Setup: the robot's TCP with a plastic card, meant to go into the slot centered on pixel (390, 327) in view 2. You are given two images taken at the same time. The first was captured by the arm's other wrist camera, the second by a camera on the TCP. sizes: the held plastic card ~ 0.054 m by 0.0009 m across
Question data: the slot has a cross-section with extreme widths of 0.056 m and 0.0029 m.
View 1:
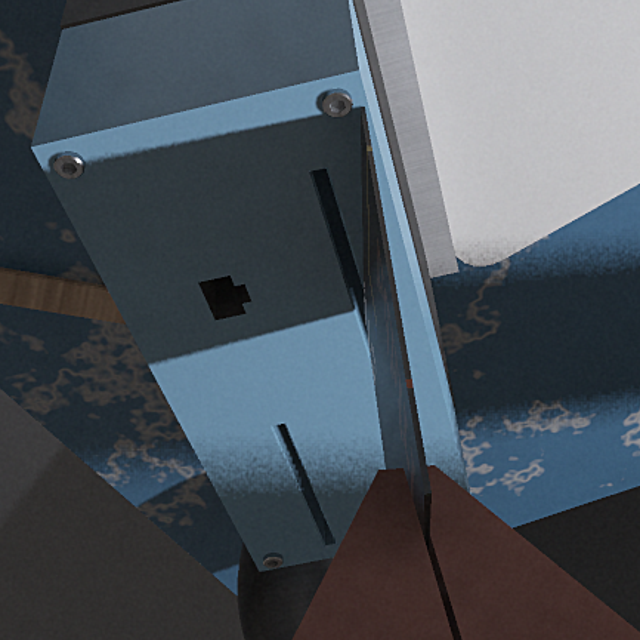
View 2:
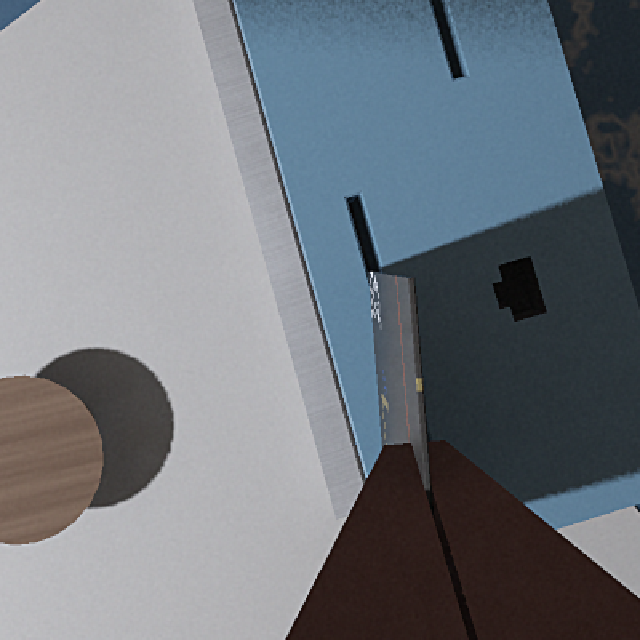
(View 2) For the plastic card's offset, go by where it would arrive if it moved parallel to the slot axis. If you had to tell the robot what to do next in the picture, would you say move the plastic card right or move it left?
I'd say move it right.
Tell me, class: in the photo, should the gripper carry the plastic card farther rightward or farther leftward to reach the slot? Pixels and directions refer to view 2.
It should carry it farther rightward.
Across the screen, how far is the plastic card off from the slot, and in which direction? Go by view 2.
2.1 mm to the left
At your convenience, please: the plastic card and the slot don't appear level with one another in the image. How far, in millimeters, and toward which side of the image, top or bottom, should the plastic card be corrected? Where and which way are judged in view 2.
Toward the top, 15.5 mm
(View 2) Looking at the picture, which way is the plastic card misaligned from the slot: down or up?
Down
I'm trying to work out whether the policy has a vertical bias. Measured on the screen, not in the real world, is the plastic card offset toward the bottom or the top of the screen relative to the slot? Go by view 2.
Bottom
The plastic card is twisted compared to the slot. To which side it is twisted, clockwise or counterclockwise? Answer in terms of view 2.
Clockwise
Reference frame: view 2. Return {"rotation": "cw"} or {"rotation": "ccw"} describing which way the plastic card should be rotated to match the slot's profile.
{"rotation": "ccw"}
